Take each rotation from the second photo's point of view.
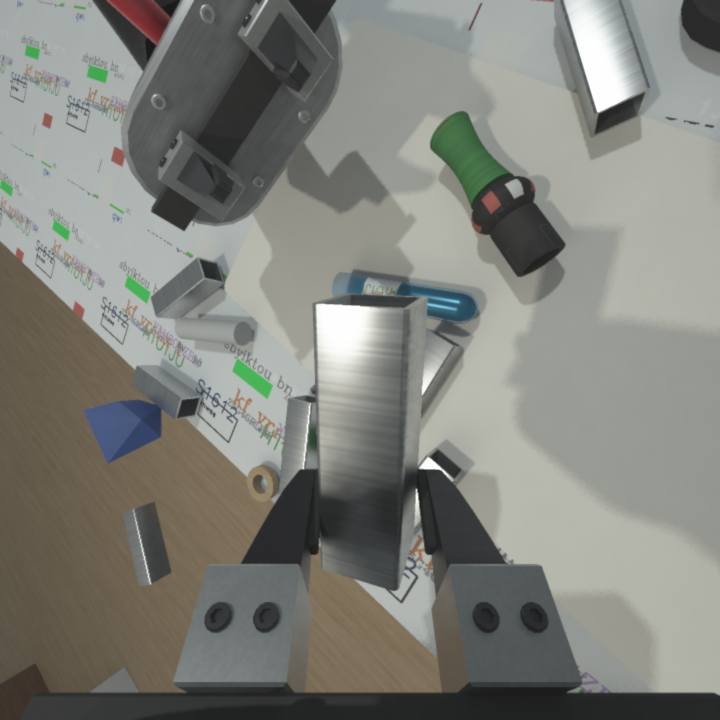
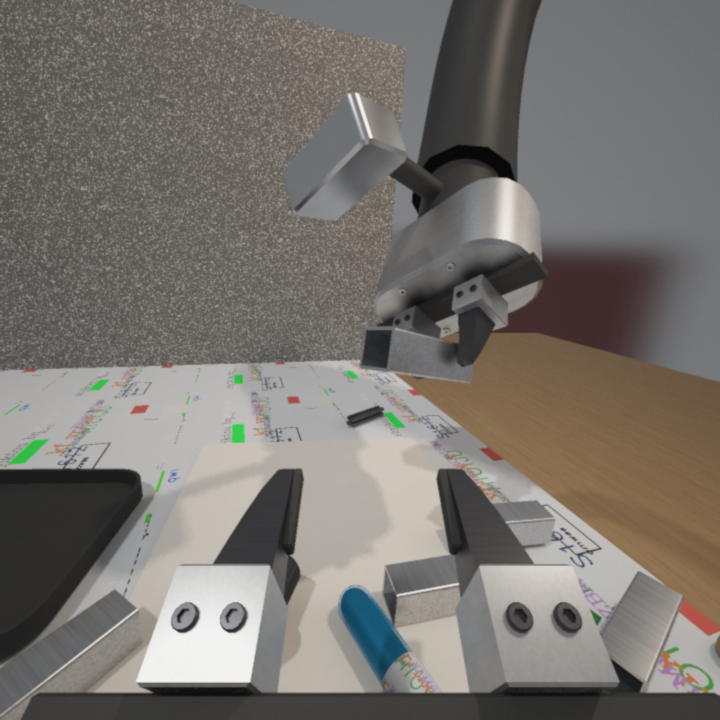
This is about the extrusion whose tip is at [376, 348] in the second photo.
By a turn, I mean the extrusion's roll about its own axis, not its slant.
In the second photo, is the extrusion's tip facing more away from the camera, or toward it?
Toward
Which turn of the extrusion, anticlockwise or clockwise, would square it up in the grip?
Anticlockwise
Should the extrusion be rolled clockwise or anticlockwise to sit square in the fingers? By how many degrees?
Anticlockwise, 19 degrees
